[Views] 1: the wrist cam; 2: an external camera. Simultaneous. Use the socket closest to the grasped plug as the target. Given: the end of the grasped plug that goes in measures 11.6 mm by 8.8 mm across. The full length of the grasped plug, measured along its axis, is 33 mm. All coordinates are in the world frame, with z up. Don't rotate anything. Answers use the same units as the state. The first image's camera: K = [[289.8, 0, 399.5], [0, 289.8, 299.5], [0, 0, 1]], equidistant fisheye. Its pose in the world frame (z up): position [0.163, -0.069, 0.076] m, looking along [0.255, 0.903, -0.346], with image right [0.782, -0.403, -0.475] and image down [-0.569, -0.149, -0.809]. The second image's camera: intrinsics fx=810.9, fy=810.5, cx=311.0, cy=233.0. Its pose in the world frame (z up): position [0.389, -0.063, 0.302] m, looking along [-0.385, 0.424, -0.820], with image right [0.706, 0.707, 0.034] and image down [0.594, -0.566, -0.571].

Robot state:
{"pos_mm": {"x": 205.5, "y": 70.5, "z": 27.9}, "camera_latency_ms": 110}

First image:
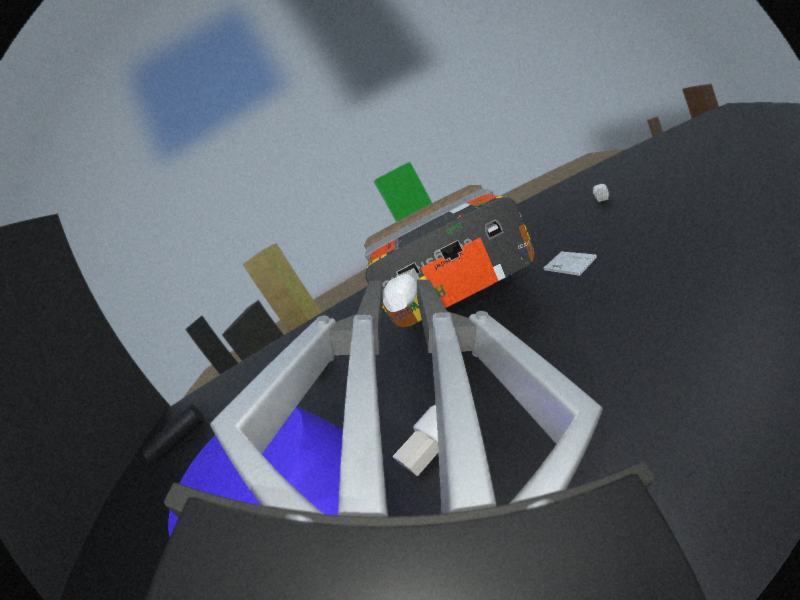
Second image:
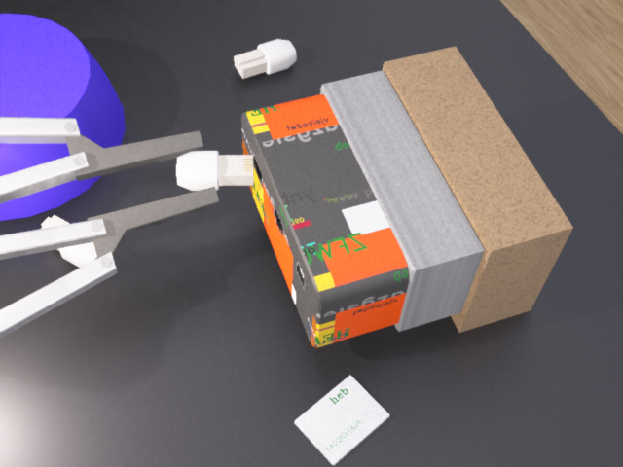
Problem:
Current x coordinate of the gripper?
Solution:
205.5
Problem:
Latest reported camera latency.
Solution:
110 ms
